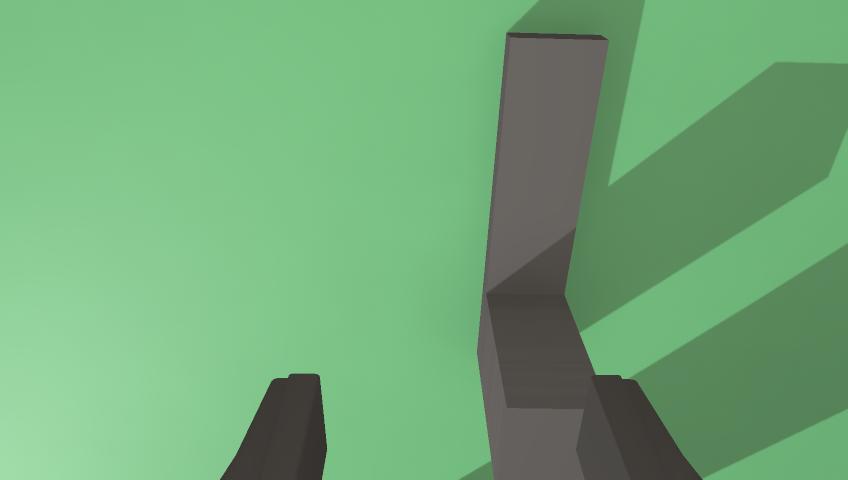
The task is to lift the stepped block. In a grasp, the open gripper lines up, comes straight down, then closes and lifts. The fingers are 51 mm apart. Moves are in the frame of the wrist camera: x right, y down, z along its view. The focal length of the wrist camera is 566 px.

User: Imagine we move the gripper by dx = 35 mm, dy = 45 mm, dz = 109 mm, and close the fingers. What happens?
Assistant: It's held firmly, and lifts cleanly.

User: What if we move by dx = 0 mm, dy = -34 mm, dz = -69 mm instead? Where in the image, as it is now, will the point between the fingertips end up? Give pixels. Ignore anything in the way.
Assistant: [500, 241]

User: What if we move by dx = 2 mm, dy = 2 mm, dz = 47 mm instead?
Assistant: [451, 368]

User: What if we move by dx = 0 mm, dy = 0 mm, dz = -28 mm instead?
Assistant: [463, 471]

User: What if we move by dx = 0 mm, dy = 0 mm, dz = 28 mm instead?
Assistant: [447, 378]

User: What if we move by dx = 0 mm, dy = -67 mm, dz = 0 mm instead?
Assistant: [453, 75]

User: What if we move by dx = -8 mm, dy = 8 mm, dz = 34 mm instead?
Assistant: [415, 404]
